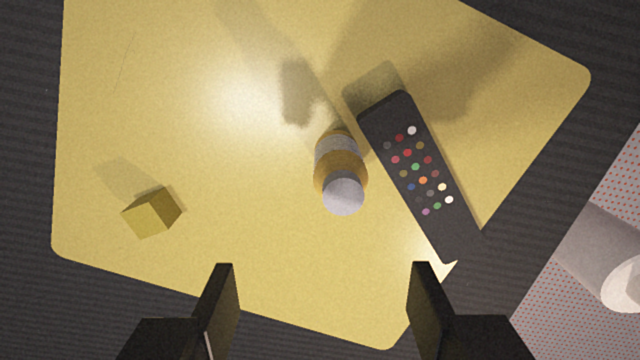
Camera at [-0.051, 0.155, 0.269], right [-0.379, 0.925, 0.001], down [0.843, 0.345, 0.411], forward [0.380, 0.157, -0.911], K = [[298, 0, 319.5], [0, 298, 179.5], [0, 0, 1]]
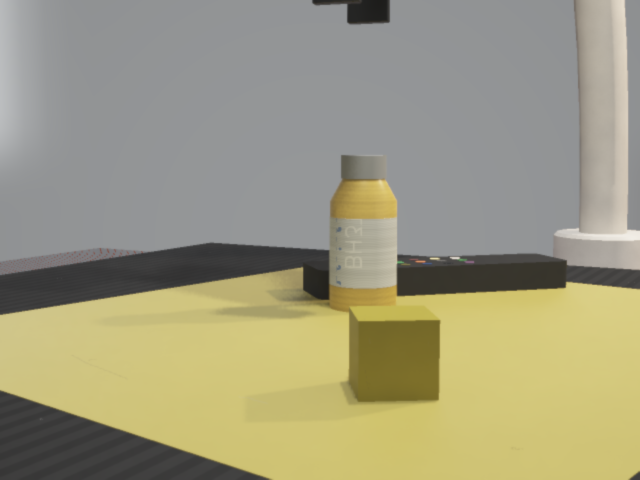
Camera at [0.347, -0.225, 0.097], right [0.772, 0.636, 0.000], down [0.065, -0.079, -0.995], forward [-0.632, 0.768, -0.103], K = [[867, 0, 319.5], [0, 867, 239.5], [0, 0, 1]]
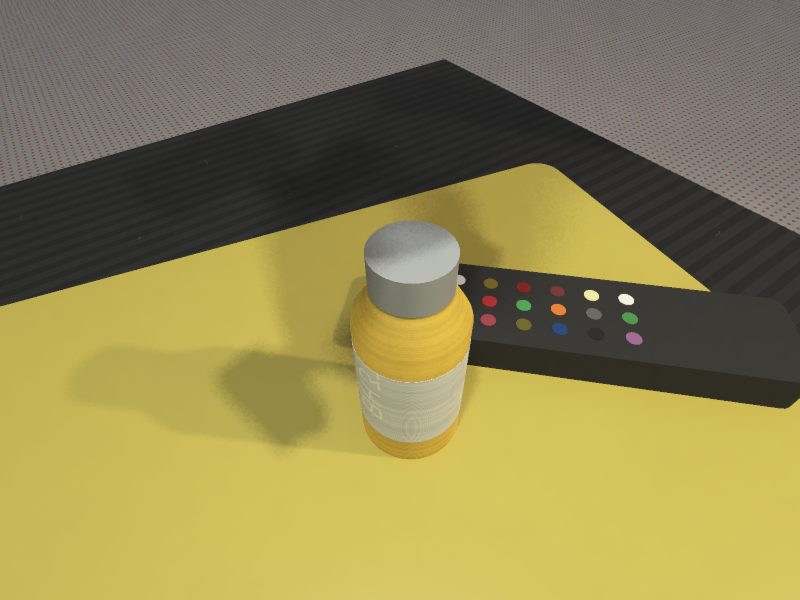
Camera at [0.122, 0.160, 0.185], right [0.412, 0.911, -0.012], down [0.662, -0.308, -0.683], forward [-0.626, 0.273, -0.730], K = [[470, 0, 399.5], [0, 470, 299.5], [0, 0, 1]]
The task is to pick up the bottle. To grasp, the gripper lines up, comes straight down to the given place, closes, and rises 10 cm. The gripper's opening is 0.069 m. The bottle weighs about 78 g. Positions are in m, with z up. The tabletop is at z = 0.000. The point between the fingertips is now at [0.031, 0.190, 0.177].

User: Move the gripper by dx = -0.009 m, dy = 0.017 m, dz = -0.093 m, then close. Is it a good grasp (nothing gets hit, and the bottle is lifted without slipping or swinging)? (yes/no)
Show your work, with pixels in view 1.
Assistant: Open fingertips: [299, 185] and [399, 184]
Their height above the table: 0.085 m
Way in: clear.
The fingers overlap it by 0.010 m from their tips.
Width at the pads: 0.027 m
Once gripped, the pads press on it head-on.
Weight: about 78 g
Center of mass: [338, 167], 0.005 m horizontally from the middle of where it's gripped
The pads can hold that.
Answer: yes

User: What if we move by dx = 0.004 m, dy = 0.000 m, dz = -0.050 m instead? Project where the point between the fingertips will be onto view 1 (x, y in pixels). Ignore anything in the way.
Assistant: [319, 225]

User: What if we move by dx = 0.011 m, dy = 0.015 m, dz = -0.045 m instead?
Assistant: [339, 249]

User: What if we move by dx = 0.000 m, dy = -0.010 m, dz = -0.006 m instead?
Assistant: [300, 269]

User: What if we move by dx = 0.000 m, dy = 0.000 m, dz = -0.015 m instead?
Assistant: [322, 262]

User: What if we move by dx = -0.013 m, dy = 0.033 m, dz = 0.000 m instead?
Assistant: [409, 288]

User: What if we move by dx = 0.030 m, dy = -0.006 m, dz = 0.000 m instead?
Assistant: [283, 331]
